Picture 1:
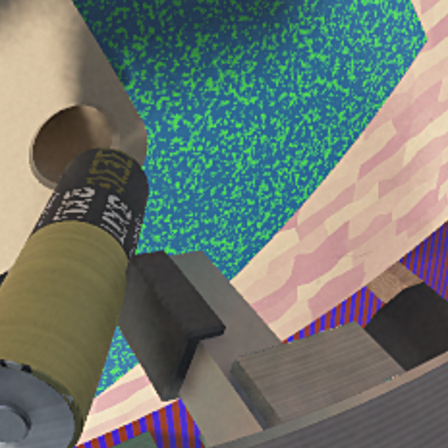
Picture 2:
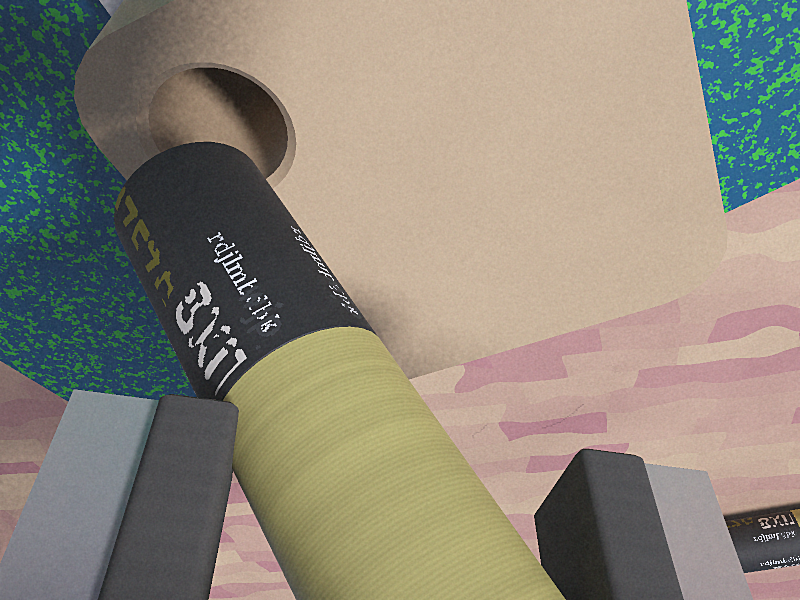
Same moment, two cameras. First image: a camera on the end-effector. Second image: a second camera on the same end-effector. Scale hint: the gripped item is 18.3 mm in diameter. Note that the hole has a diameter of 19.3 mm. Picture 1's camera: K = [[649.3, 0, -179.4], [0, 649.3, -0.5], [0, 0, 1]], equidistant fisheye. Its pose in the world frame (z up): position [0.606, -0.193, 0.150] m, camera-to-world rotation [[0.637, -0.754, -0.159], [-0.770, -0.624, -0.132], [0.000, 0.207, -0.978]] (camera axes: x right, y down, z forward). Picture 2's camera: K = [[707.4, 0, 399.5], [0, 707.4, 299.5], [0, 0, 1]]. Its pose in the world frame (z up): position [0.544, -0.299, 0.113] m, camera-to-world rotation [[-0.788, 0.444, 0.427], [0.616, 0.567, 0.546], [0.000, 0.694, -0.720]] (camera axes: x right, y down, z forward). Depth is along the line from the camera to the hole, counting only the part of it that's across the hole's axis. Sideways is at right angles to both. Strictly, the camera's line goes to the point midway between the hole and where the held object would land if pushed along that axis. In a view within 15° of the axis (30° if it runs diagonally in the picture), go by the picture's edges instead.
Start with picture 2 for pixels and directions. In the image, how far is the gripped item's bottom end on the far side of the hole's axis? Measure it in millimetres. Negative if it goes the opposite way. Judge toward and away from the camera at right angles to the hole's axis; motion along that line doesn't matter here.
-1.1
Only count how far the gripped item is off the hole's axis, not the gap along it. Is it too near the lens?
Yes
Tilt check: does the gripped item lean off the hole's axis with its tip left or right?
Left
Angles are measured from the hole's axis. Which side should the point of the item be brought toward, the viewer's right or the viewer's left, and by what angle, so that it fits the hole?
The viewer's right, 31.1°
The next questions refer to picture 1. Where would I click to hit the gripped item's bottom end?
[104, 189]
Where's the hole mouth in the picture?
[75, 148]
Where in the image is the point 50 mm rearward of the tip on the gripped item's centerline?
[41, 344]
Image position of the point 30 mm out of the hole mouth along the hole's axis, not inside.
[131, 215]
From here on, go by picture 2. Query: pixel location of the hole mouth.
[217, 137]
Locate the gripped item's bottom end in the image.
[191, 204]
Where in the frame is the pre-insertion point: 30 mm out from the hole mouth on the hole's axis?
[166, 282]
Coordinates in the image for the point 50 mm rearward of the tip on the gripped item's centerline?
[407, 565]
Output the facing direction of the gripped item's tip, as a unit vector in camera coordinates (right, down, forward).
[-0.52, -0.67, 0.53]
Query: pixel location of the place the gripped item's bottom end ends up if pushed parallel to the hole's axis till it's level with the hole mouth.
[217, 129]
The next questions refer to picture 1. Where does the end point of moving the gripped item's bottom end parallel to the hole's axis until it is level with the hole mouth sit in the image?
[74, 152]
